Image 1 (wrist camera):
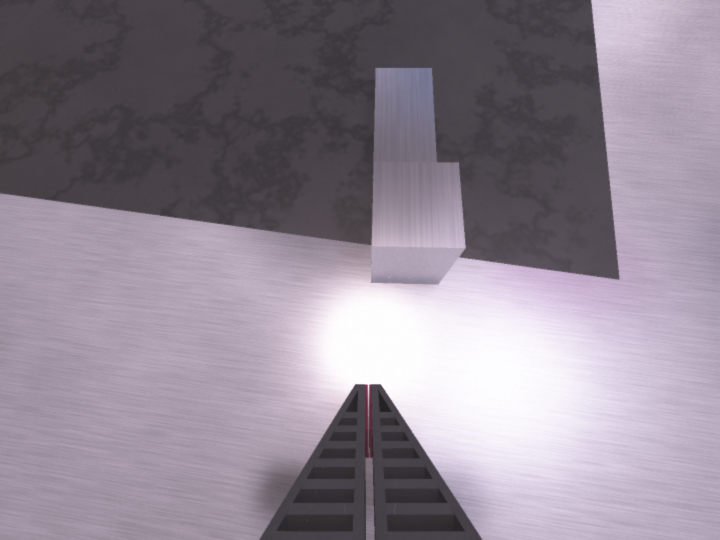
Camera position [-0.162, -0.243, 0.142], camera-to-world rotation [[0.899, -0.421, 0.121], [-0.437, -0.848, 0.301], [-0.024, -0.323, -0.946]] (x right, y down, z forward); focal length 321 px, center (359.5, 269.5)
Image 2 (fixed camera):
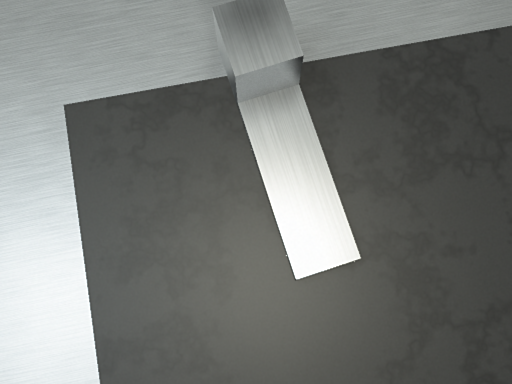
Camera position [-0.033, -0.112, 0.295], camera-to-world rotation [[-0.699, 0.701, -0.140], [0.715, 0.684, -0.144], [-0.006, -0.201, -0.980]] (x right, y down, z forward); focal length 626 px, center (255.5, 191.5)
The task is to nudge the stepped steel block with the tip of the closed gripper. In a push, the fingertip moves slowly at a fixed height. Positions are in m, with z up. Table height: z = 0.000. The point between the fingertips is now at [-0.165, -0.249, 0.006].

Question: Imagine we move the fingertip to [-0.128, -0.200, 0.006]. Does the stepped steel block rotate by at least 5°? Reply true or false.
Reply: false

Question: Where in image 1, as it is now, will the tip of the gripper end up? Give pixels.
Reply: [393, 256]

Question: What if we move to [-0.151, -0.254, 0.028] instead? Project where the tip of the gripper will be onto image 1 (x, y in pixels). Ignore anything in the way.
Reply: [412, 394]
